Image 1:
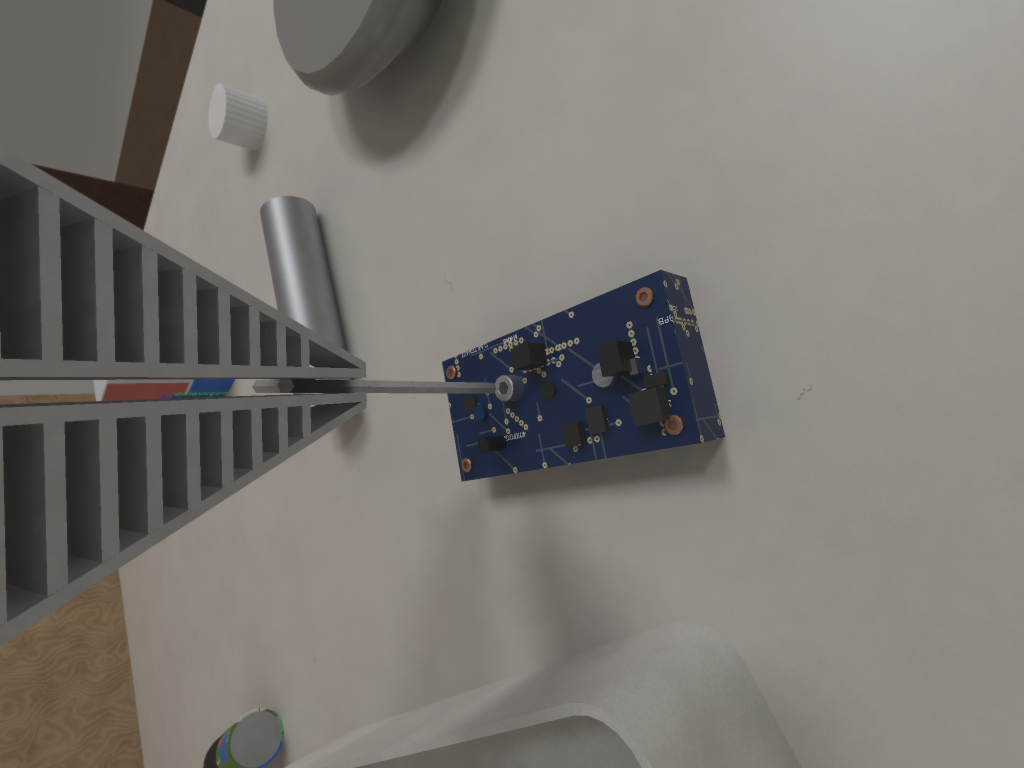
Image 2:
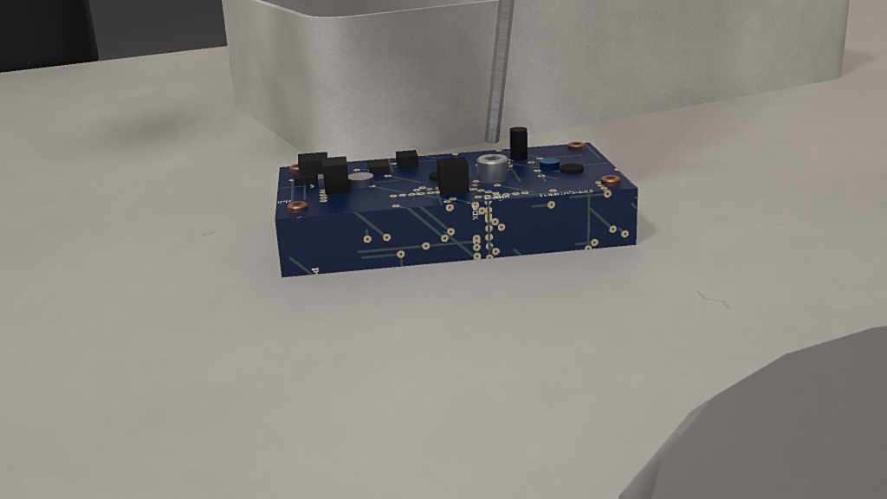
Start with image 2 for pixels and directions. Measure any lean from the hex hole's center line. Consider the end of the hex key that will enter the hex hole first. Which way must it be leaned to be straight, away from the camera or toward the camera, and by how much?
Toward the camera, 2.2°
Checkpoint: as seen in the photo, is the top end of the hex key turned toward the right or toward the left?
right
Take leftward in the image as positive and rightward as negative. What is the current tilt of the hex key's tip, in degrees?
7.3°
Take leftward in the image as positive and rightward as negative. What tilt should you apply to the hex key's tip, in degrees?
-7.3°
